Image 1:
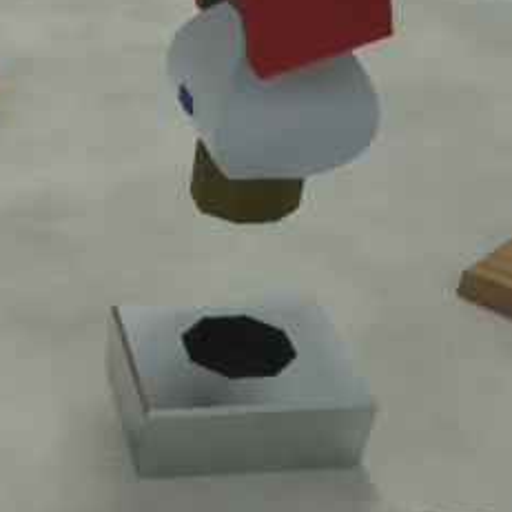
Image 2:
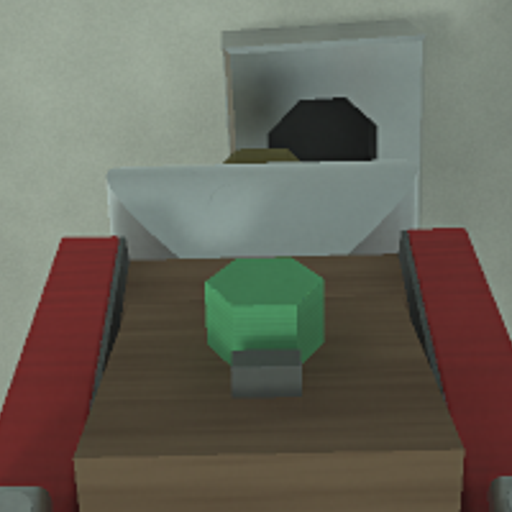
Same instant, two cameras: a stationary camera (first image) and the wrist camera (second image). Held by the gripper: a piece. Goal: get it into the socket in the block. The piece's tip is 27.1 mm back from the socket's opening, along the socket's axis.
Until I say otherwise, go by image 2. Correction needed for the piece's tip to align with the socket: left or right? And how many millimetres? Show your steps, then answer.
Tip at [262, 202], socket at [323, 151]
Gap along the axis ≈ 27.1 mm
Pushed straight in, it lands at [251, 153]
Its miss has a component of 68.4 px left
Scale that way ≈ 4.62 px/mm
Offset = 68.4 / 4.62 = 14.8 mm
Final answer: Right, 14.8 mm
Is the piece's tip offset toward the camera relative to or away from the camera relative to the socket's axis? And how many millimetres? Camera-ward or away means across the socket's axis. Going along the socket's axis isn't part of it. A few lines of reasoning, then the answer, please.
Image 2: tip at [262, 202], socket at [323, 151]
Image 1: tip at [242, 203], socket at [238, 345]
Let g be the gap along the axis, d the offset away from image 2's camera, and s the offset to the right in image 2
s ≈ -14.8 mm
In image 2 it looks 3.7 mm out along the axis: 0.37 g + 0.92 d + 0.1 s = 3.7
In image 1 it looks 30.7 mm out along the axis: 0.83 g - 0.34 d - 0.45 s = 30.7
Solving: g = 26.8 mm, d = -5.2 mm
Final answer: Toward, 5.2 mm
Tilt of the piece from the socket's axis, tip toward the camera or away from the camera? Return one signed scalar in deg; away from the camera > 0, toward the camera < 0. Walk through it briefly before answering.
If it were straight, the piece would be seen about 24° from end-on
It's seen about 22° from end-on
Its rear end leans 24 - 22 = 2° toward the camera, so its tip points away from the camera
Final answer: 2
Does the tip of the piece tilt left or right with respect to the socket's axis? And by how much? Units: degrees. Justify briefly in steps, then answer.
Tip at [262, 202]
50 mm back along its center line: [265, 345]
If it were straight, that would be at [295, 353]
The difference has a component of 25.5 px left
At about 7.73 px/mm, that's 25.5 / 7.73 = 3.3 mm
Its rear end leans asin(3.3 / 50) = 4° that way, so its tip points right
Final answer: Right, 4 degrees
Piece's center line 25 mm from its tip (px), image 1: [263, 88]
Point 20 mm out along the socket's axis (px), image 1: [253, 268]
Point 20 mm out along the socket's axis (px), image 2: [339, 186]
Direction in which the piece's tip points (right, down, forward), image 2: [0.00, -0.34, 0.94]
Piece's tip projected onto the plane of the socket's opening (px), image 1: [224, 307]
